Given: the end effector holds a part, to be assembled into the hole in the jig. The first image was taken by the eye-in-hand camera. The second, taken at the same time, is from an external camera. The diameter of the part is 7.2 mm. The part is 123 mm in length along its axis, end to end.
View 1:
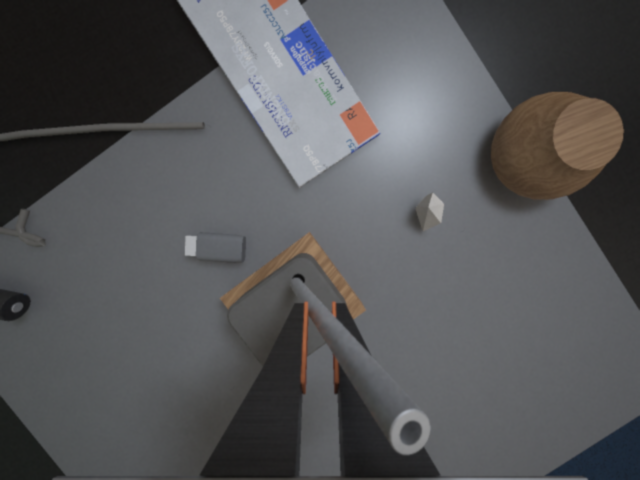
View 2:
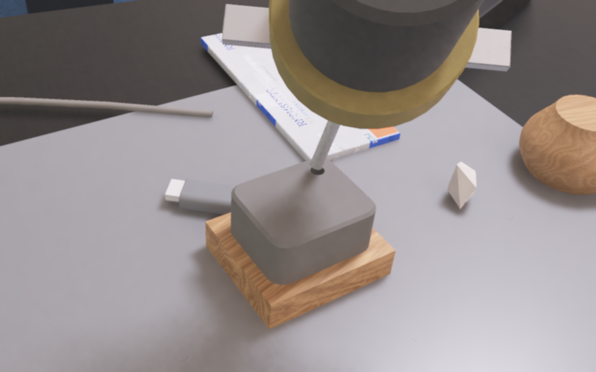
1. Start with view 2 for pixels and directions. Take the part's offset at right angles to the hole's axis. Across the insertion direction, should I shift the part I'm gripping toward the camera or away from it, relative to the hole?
I should shift it away from the camera.
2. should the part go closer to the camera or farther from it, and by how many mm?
farther from the camera, 1 mm
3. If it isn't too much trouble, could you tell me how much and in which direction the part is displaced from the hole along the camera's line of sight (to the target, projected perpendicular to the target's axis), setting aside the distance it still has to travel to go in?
1 mm toward the camera
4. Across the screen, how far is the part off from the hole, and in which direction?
1 mm to the left
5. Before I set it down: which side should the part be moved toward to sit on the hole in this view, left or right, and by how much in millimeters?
Right, 1 millimeter
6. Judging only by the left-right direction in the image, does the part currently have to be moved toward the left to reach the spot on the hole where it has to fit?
No
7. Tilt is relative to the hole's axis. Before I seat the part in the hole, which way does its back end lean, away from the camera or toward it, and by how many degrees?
Away from the camera, by 2 degrees.
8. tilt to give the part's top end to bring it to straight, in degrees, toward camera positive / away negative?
+2°
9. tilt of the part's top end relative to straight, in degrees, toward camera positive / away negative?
-2°
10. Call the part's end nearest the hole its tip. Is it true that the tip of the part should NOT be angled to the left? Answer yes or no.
yes
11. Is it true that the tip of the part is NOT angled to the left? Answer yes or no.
no
